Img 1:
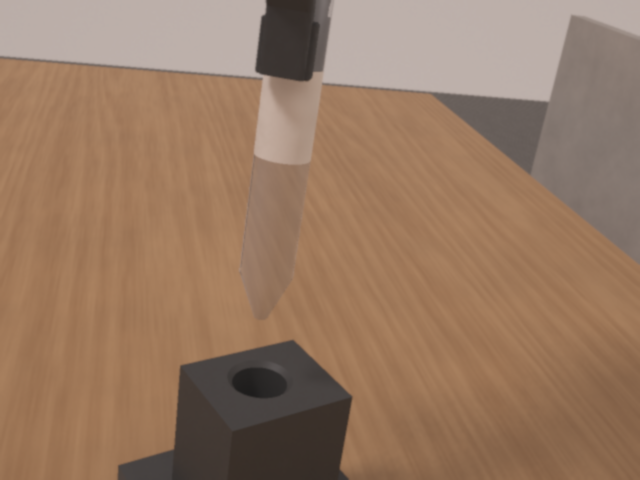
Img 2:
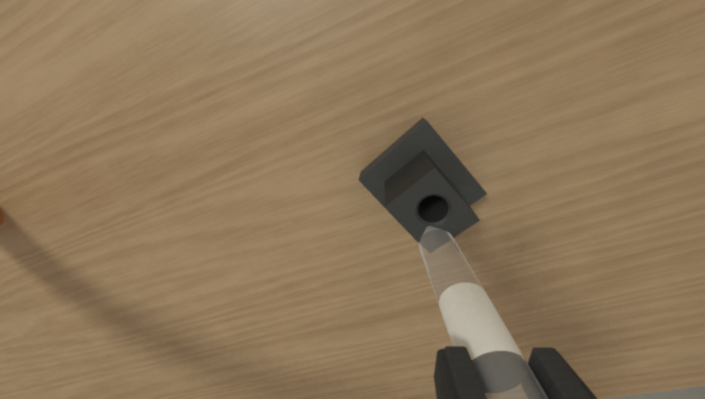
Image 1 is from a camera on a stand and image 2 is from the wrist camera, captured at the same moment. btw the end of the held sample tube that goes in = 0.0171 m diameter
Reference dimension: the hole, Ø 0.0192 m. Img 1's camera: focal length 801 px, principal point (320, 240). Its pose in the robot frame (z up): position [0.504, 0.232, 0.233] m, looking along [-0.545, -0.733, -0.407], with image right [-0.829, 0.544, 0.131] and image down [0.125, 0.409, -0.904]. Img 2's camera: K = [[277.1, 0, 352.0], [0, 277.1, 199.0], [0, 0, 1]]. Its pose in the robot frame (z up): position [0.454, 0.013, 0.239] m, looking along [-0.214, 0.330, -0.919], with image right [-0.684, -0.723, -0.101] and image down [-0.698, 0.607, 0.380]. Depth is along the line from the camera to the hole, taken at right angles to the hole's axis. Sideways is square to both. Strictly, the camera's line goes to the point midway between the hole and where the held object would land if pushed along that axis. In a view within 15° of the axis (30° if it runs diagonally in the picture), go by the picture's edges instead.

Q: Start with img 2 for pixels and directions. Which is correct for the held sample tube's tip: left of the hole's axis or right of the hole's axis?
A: Left
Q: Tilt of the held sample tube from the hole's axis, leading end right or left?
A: Left
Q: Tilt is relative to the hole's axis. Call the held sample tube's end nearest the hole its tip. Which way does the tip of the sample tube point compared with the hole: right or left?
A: Left
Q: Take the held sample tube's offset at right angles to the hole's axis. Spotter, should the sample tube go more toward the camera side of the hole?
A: No
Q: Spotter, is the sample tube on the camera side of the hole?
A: Yes
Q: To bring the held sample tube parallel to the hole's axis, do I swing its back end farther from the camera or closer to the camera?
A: Closer
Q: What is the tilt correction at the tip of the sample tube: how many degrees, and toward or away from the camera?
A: 2° away from the camera
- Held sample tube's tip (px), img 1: (260, 317)
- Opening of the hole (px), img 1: (260, 378)
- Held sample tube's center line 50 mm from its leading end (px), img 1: (280, 168)
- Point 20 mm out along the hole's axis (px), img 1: (266, 328)
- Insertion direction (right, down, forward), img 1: [-0.13, 0.90, 0.41]
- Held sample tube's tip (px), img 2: (429, 229)
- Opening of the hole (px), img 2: (433, 210)
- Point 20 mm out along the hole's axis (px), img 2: (439, 225)
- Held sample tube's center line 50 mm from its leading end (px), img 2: (459, 294)
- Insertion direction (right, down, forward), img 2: [0.10, -0.38, 0.92]
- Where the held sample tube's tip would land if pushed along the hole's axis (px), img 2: (422, 208)
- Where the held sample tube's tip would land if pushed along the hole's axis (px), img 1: (252, 388)
